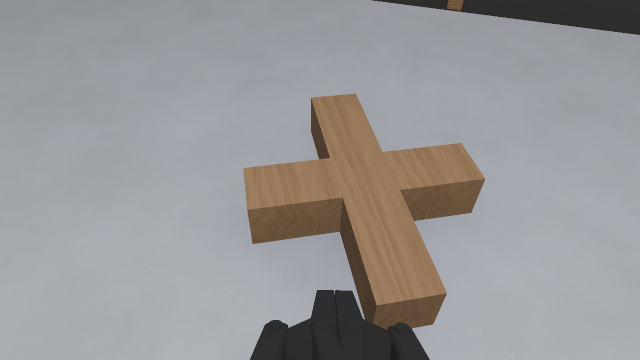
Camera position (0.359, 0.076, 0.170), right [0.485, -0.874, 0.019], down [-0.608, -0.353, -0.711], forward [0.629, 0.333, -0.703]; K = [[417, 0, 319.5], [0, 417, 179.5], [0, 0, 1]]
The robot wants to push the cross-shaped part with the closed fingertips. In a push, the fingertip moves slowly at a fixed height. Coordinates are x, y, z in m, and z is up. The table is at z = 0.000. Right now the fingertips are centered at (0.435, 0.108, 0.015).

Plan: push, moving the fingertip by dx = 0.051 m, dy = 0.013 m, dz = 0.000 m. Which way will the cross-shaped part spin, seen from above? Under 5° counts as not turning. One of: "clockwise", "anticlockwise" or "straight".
anticlockwise

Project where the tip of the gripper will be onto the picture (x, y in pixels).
(359, 213)
